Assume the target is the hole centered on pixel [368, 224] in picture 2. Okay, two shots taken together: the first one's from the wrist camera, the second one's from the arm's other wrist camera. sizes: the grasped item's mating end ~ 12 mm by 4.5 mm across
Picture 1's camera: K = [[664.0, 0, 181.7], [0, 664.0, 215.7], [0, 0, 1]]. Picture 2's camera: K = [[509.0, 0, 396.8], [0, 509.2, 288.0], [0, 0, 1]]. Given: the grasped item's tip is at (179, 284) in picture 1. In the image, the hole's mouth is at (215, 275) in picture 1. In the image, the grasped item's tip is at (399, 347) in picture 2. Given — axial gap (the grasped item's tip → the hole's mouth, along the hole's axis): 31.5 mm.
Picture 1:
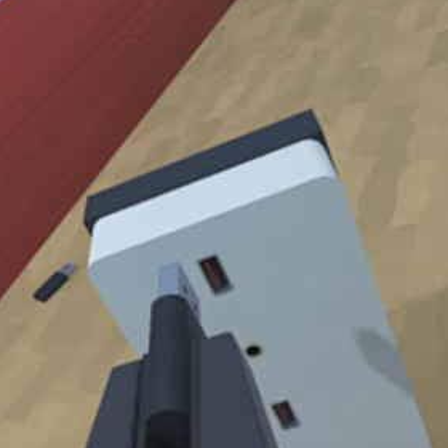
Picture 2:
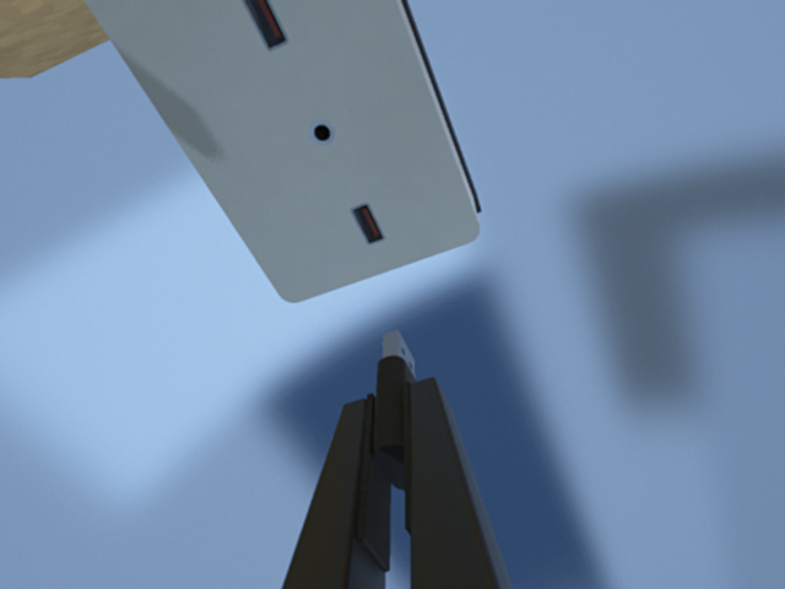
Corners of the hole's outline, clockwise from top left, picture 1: (197, 261), (215, 254), (232, 289), (215, 295)
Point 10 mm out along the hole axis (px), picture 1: (218, 299)
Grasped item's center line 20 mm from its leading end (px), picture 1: (179, 351)
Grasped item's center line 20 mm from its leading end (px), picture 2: (399, 399)
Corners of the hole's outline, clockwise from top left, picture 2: (351, 209), (366, 203), (383, 238), (369, 244)
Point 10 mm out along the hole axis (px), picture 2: (365, 240)
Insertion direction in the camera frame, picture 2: [0.03, -0.55, 0.83]
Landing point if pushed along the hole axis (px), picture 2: (401, 285)
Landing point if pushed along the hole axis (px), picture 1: (176, 206)
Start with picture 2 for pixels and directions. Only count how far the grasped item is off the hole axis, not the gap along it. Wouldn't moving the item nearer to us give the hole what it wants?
Yes
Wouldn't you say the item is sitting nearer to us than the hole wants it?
No
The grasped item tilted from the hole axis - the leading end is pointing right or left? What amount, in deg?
2° left
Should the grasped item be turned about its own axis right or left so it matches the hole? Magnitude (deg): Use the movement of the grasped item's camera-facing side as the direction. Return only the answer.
0°
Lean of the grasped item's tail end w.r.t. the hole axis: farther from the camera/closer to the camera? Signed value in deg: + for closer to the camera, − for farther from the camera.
+1
